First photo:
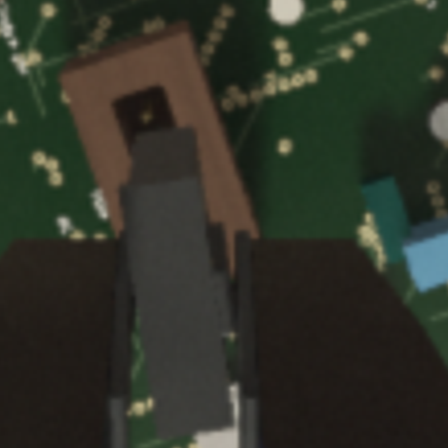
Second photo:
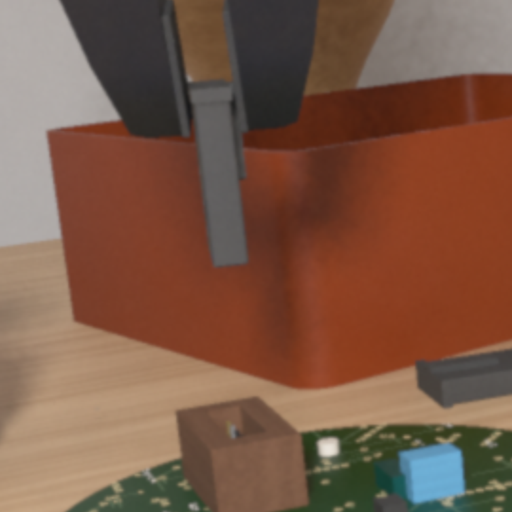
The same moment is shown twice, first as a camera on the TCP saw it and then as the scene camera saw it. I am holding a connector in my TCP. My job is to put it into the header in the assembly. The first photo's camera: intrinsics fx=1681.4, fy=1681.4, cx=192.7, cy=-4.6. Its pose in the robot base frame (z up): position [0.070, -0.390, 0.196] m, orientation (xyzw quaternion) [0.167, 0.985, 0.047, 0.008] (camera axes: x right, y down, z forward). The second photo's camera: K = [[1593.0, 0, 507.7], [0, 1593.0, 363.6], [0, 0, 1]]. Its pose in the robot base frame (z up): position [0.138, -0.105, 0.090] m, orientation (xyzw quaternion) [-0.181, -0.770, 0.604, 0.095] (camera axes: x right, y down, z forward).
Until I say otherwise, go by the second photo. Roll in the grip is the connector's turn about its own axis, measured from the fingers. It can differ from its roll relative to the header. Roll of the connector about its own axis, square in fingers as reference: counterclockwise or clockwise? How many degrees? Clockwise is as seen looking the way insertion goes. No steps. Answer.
Counterclockwise, 9 deg
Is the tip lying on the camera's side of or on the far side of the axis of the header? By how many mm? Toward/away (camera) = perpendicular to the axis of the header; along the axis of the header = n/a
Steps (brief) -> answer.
Tip at (228, 256), header at (235, 421)
Gap along the axis ≈ 27.4 mm
Pushed straight in, it lands at (247, 419)
Its miss has a component of 0.6 px away from the camera
Scale that way ≈ 1.63 px/mm
Offset = 0.6 / 1.63 = 0.4 mm
Answer: Far side, 0.4 mm
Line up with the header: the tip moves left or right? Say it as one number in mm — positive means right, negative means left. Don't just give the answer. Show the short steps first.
Tip at (228, 256), header at (235, 421)
Gap along the axis ≈ 27.4 mm
Pushed straight in, it lands at (247, 419)
Its miss has a component of 12.1 px right
Scale that way ≈ 6.13 px/mm
Offset = 12.1 / 6.13 = 2.0 mm
Answer: -2.0
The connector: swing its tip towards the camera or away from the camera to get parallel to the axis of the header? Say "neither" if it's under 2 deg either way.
neither
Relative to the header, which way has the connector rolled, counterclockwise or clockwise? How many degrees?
Clockwise, 10 deg
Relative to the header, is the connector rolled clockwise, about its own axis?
Yes
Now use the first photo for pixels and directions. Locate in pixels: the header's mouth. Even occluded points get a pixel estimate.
(164, 171)
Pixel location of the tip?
(180, 225)
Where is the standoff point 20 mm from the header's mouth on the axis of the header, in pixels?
(160, 213)
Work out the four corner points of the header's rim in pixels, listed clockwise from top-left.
(109, 100), (162, 82), (218, 242), (166, 260)
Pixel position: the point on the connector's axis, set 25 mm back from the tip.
(177, 300)
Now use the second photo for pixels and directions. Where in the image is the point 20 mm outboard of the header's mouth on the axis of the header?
(221, 303)
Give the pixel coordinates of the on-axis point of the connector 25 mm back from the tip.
(209, 100)
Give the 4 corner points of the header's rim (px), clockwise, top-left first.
(205, 411), (239, 405), (267, 431), (231, 438)
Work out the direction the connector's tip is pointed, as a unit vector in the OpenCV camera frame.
[0.07, 0.97, 0.25]
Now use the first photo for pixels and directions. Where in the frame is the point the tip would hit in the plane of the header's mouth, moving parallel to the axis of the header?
(182, 166)
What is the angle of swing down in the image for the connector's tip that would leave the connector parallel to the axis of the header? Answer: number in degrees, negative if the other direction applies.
0
